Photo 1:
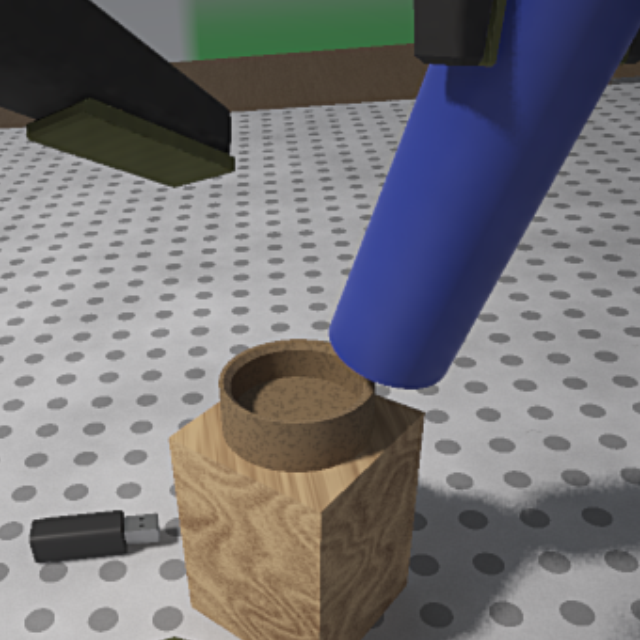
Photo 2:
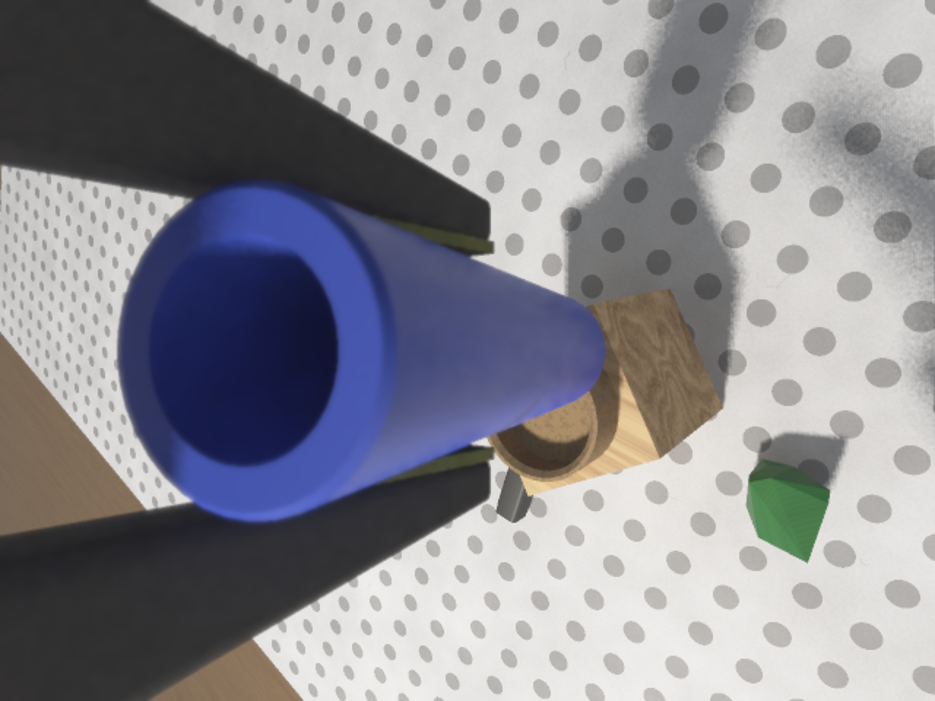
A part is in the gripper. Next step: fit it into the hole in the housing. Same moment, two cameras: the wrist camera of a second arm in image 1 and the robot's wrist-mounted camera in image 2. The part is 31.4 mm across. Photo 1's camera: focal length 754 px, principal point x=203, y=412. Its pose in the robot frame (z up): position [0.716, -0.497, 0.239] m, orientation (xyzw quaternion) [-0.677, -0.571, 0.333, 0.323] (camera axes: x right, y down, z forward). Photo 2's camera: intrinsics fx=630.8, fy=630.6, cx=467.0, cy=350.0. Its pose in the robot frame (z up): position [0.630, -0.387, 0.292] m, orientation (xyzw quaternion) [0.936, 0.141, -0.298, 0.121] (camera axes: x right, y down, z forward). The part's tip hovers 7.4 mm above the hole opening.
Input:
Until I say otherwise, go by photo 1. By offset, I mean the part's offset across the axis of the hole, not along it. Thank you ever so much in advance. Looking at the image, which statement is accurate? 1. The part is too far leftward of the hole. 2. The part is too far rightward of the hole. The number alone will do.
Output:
2
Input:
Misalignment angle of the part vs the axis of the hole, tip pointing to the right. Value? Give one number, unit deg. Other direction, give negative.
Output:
-16.2
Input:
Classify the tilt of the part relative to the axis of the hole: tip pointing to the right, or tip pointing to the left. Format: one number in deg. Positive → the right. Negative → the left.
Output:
-16.2
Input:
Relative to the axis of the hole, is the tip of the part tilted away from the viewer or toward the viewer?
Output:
away
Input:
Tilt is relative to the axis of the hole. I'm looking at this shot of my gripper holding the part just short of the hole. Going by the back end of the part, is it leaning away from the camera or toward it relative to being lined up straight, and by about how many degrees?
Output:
Toward the camera, 8.8°
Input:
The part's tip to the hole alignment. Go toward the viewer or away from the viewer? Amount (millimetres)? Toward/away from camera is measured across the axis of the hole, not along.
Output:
4 mm toward
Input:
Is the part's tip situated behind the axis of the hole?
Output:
yes
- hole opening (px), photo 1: x=296, y=377
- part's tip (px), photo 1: x=388, y=345
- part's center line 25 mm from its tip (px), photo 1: x=426, y=264
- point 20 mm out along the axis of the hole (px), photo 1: x=295, y=308
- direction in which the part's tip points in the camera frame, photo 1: [-0.17, 0.68, 0.71]
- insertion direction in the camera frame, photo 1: [0.08, 0.82, 0.57]
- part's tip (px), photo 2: x=548, y=350
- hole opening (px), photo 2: x=534, y=416
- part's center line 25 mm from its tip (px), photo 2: x=524, y=350
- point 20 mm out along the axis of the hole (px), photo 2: x=497, y=432
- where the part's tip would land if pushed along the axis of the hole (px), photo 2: x=560, y=346
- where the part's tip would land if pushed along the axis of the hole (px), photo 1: x=387, y=370
